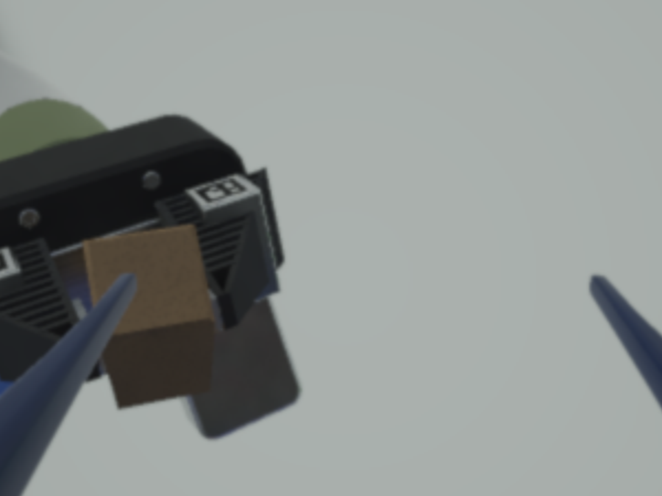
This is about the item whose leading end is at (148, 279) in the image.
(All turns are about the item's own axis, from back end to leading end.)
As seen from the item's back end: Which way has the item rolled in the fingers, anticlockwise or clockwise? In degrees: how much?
anticlockwise, 12°
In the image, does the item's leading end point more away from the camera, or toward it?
toward
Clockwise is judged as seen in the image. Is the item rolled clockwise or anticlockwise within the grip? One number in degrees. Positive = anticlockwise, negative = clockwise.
-12
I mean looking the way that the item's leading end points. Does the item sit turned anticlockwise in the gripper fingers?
yes
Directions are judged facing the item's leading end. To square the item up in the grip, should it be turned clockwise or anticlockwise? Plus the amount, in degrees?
anticlockwise, 12°
